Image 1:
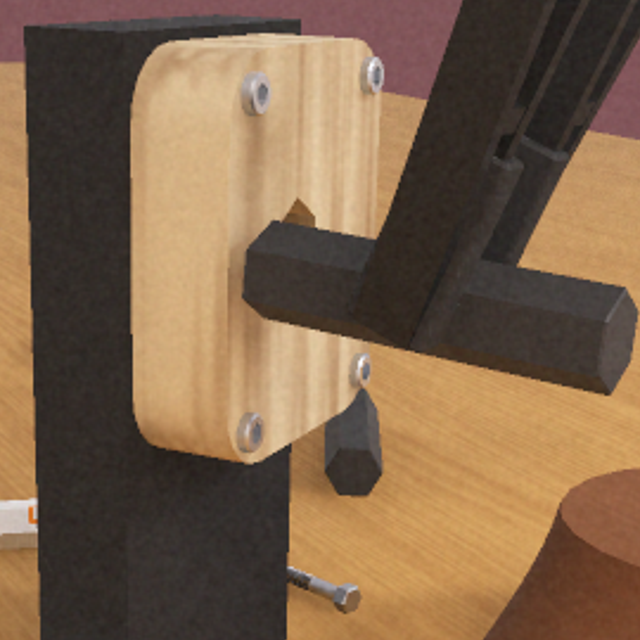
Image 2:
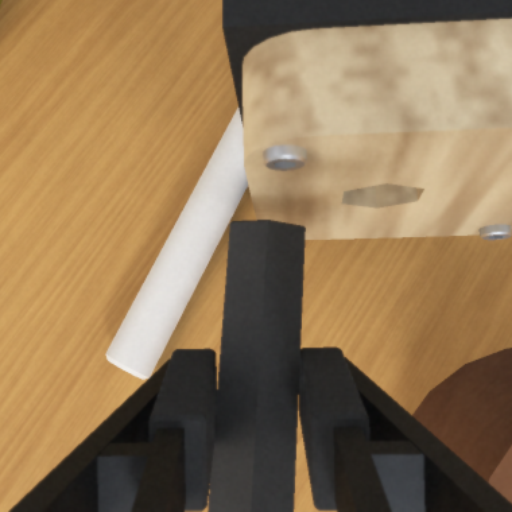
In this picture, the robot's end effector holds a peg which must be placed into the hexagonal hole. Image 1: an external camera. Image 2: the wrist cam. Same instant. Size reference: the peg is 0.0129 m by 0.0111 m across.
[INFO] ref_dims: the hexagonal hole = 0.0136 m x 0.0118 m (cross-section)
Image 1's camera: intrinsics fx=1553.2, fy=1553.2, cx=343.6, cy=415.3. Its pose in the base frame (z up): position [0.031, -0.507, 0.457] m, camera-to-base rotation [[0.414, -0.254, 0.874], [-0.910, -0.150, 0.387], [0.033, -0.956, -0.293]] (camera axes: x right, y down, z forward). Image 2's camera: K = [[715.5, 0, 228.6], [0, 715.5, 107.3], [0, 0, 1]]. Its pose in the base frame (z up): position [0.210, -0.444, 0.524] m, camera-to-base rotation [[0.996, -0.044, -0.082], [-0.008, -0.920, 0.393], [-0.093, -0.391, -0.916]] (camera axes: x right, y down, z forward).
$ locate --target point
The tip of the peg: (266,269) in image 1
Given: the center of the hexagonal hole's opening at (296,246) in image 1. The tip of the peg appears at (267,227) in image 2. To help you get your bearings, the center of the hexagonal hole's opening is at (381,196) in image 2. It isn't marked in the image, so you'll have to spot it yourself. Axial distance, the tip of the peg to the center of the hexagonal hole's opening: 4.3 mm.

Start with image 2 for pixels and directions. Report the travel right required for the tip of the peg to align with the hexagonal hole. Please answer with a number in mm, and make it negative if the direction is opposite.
17.5

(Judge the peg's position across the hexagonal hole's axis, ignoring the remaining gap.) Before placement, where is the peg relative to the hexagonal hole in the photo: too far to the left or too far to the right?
It's too far to the left.

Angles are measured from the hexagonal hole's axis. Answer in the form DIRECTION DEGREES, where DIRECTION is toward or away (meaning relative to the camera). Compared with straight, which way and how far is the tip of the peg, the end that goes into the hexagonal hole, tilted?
toward 3

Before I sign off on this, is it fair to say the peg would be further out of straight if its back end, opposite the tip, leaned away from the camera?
Yes

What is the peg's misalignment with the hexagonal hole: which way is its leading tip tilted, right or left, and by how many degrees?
Right, 5 degrees

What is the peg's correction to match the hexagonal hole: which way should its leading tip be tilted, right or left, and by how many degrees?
Left, 5 degrees
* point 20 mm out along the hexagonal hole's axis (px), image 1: (430,262)
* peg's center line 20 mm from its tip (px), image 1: (404,297)
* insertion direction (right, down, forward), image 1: [-0.91, -0.15, 0.39]
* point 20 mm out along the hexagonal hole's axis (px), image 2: (394,333)
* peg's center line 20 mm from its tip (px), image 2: (259,367)
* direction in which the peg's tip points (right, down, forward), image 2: [0.08, -0.94, 0.34]
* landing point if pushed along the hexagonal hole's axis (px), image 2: (266,199)
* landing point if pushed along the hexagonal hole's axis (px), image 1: (236,265)
